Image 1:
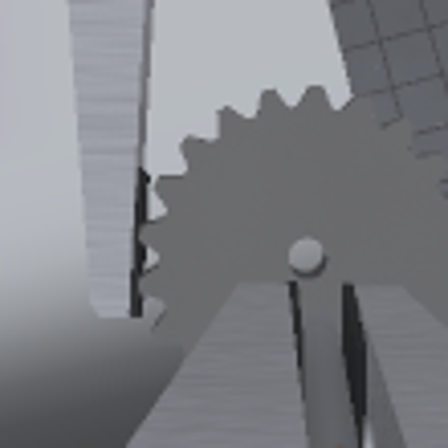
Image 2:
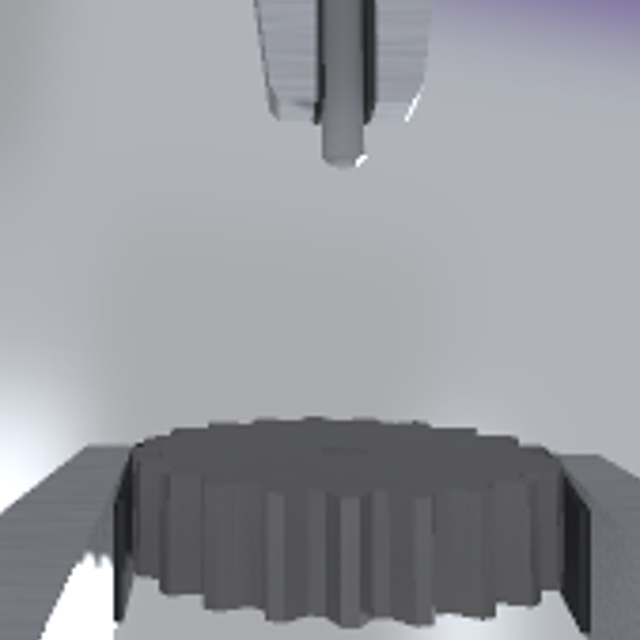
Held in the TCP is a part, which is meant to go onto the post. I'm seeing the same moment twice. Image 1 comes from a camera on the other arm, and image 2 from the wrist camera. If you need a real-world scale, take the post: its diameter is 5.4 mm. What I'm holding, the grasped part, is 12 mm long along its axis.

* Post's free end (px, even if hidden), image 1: [316, 330]
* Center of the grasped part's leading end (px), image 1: [307, 259]
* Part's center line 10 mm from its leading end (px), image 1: [304, 252]
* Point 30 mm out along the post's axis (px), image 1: [306, 259]
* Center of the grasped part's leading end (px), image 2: [344, 450]
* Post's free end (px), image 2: [343, 164]
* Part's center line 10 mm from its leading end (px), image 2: [344, 540]
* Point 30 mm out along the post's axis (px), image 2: [347, 412]
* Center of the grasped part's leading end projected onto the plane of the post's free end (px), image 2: [340, 166]
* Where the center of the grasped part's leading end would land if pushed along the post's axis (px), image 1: [318, 340]
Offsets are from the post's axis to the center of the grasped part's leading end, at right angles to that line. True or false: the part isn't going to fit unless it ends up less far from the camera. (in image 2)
True
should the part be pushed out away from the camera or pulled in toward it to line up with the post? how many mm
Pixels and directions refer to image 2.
pulled in toward the camera, 1 mm
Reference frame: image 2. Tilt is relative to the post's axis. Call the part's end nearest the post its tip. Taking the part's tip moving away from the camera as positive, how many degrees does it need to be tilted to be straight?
11°
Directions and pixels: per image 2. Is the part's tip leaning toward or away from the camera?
It's leaning toward the camera.
